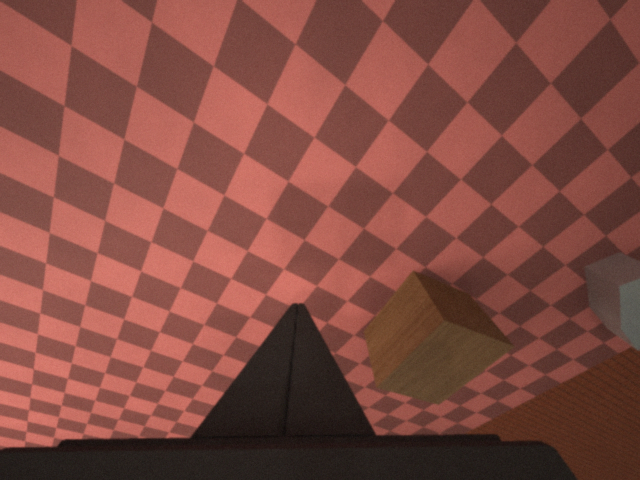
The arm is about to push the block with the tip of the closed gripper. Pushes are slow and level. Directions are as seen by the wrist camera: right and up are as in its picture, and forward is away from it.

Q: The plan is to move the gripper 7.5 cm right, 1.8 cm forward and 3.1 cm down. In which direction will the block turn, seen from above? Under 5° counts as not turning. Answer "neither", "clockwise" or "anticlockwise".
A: neither

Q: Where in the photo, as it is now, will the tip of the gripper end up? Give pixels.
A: [419, 347]

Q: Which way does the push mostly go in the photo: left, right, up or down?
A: right

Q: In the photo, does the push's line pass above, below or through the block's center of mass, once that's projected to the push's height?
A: Through it

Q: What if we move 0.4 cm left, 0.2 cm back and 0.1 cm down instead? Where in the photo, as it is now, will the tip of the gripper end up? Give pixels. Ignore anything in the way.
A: [290, 309]

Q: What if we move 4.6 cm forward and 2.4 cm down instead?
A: [304, 320]

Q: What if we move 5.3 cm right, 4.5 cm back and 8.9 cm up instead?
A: [434, 92]

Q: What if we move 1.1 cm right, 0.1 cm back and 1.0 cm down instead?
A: [317, 323]

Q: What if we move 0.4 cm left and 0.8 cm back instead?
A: [289, 310]
